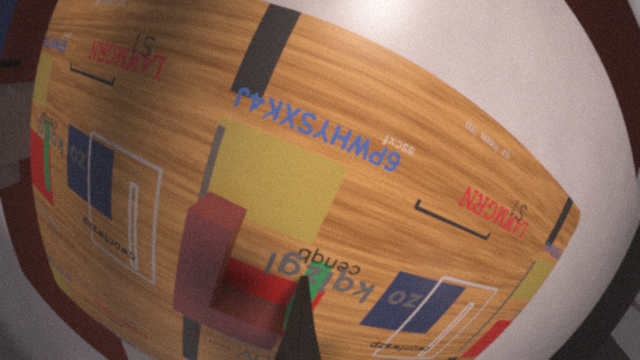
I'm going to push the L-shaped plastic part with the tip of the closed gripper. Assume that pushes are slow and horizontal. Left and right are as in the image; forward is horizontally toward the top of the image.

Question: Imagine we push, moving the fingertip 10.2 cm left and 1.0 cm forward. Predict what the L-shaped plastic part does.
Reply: It slides, and turns counterclockwise by about 40° (seen from above).

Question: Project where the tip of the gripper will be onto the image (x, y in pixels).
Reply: (171, 255)

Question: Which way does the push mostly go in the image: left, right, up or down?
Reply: left

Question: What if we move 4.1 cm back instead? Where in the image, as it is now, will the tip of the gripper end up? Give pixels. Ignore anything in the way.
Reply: (306, 316)

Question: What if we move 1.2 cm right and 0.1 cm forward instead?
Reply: (322, 276)
